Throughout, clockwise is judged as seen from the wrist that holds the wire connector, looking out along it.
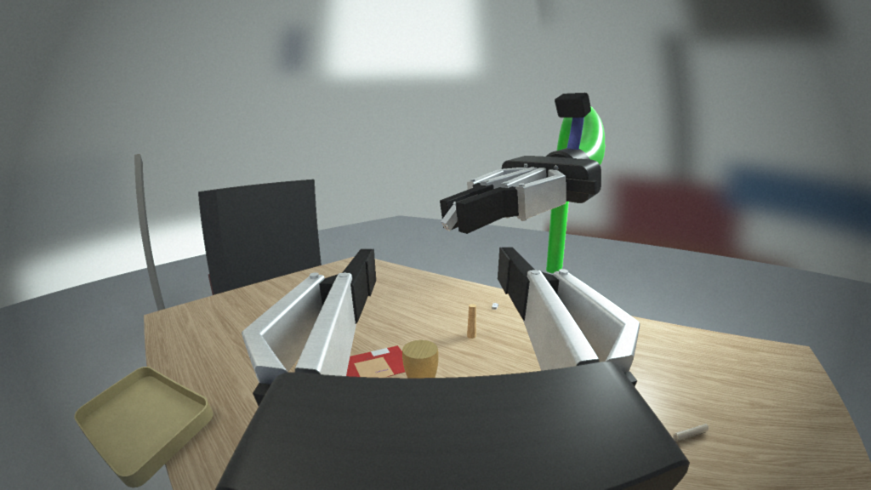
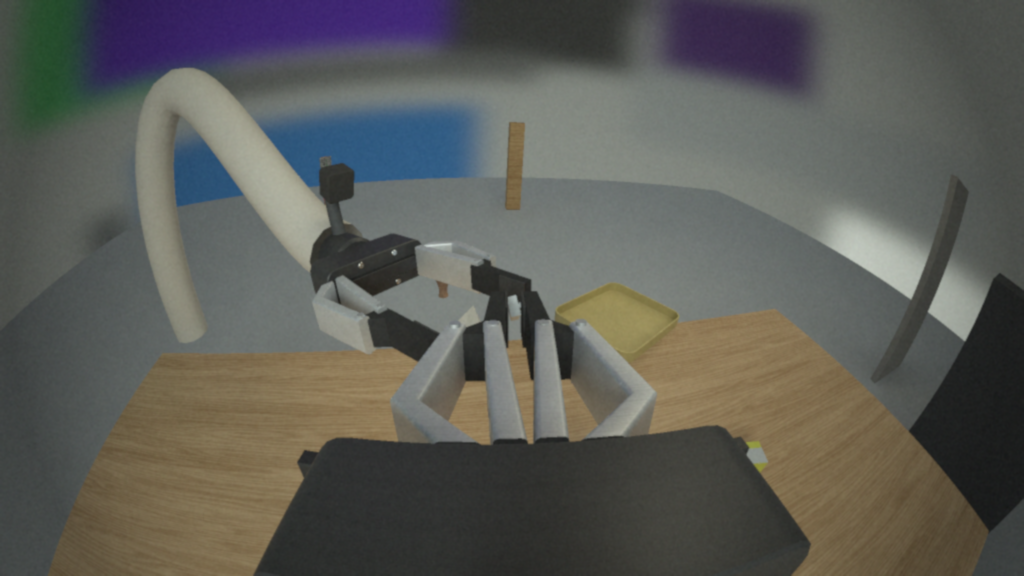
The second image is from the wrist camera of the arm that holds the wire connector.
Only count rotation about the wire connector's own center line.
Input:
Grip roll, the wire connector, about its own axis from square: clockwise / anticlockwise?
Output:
anticlockwise

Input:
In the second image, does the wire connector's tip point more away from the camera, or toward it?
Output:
away

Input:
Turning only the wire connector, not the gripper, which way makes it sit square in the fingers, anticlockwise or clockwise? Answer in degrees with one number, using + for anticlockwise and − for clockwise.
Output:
-13
